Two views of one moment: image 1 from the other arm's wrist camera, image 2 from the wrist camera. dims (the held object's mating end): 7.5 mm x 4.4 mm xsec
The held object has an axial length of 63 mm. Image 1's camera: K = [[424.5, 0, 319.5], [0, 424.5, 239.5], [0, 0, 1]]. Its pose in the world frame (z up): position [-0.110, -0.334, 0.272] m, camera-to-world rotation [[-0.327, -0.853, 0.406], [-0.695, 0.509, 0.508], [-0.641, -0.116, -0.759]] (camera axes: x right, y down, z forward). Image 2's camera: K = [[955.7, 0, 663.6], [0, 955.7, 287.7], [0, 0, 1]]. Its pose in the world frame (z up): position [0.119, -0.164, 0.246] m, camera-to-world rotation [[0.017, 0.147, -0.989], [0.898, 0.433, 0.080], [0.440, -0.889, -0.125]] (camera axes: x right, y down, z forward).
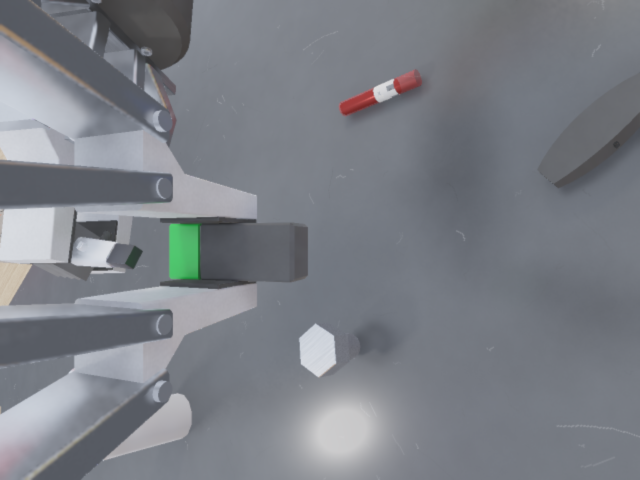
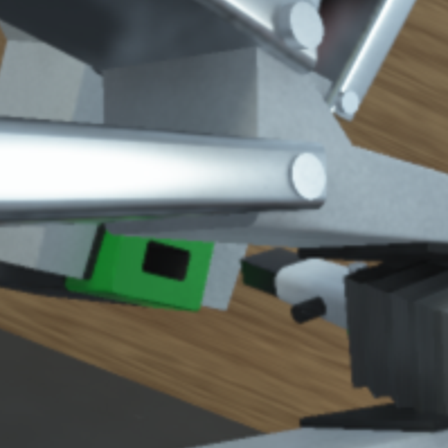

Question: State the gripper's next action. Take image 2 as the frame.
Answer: Swing the held object's back end 11° up in the image and 5° away from the camera, pivoting on its tip. Turn it 30° clockwise, as seen from its back end. Shift the held object 1 mm down in the image and 2 mm toward the camera. Then push it straight in.
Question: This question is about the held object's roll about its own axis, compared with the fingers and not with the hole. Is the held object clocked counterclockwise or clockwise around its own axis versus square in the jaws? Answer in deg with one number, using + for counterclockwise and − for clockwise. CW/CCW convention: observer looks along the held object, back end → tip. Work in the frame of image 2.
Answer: 18
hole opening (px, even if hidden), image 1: [182, 250]
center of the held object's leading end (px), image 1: [134, 257]
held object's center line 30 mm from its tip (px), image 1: [80, 251]
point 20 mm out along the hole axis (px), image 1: [132, 250]
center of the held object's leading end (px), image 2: [260, 265]
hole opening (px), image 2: [166, 261]
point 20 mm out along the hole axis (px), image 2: [254, 267]
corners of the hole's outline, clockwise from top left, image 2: [147, 238], [191, 251], [184, 282], [140, 271]
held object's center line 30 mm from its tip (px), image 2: [392, 312]
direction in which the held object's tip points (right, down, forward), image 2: [-0.84, -0.24, 0.48]
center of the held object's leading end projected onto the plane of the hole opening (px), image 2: [179, 259]
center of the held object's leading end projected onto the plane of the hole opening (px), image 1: [180, 257]
